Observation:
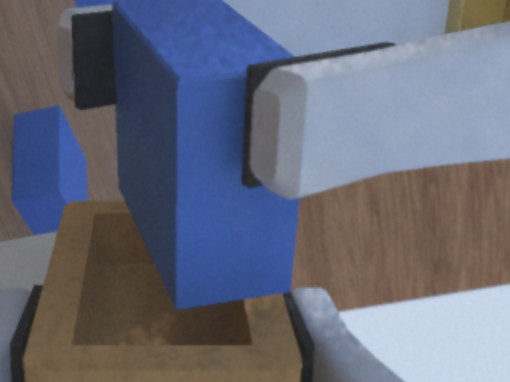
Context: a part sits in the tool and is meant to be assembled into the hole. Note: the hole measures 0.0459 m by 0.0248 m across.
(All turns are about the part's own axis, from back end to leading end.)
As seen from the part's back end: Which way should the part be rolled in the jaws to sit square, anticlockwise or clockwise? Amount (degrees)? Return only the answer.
anticlockwise, 20°

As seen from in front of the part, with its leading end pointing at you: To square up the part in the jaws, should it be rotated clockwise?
yes

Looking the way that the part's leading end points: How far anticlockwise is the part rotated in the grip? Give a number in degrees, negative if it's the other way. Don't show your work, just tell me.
-20
